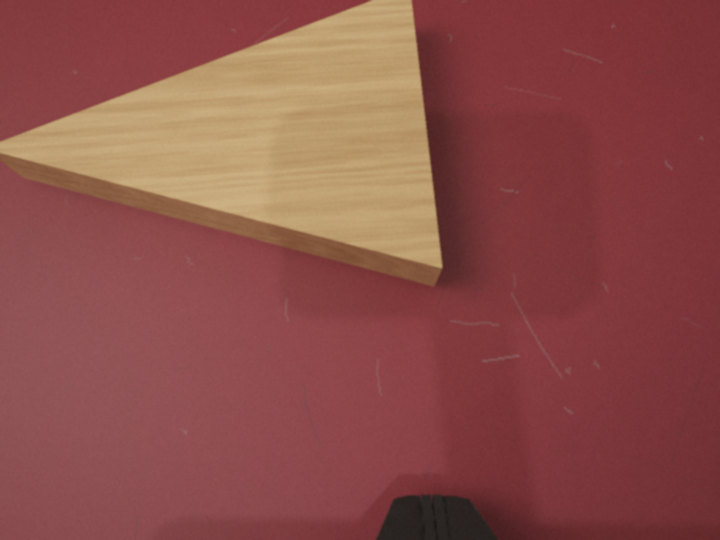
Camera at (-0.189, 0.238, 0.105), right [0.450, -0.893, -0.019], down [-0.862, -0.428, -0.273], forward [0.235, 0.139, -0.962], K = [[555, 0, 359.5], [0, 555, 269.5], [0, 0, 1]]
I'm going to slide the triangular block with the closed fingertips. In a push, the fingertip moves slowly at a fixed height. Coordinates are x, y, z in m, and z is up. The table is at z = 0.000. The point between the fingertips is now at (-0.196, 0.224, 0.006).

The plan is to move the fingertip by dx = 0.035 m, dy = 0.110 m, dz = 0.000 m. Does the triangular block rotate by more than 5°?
Yes.
